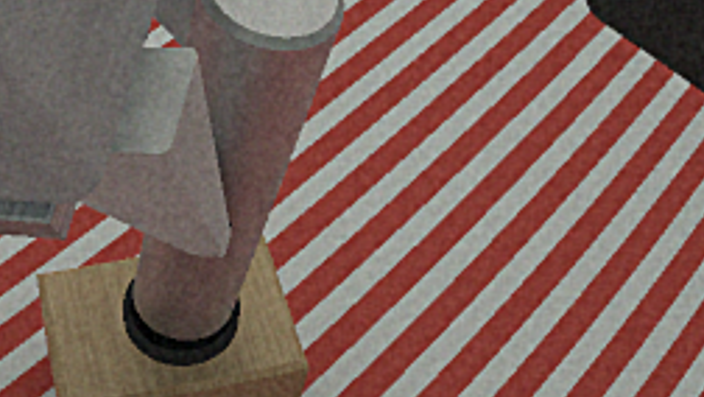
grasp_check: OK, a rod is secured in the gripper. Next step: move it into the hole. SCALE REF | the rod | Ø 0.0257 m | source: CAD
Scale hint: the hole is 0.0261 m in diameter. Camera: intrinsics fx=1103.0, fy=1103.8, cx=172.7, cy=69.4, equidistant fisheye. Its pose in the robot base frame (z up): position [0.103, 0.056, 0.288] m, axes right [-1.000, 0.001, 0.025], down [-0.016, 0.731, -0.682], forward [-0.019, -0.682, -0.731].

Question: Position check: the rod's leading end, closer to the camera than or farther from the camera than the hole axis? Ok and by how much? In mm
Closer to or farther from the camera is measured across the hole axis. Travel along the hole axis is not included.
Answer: 0.9 mm farther
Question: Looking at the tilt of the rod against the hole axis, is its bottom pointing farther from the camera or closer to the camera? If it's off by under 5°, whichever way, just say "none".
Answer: none
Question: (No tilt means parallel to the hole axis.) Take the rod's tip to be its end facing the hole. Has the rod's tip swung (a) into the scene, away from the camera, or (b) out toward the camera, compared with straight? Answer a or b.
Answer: a
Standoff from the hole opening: 2.9 mm
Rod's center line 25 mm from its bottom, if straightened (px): (186, 241)
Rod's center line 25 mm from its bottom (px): (198, 246)
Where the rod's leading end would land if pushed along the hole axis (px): (182, 303)
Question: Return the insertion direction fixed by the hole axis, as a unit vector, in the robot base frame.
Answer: [0.00, 0.00, -1.00]
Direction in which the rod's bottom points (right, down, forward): [-0.13, 0.64, 0.76]
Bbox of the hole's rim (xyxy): [130, 263, 232, 351]
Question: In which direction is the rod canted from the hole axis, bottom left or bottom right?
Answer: Left
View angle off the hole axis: 31°
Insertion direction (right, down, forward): [-0.02, 0.68, 0.73]
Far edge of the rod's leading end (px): (185, 258)
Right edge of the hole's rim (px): (233, 309)
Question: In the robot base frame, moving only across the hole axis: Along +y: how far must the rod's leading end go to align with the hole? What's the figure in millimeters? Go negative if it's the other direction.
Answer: 0.9
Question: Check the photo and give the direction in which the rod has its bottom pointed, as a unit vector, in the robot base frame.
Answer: [0.11, -0.05, -0.99]
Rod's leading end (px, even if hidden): (182, 297)
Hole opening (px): (181, 306)
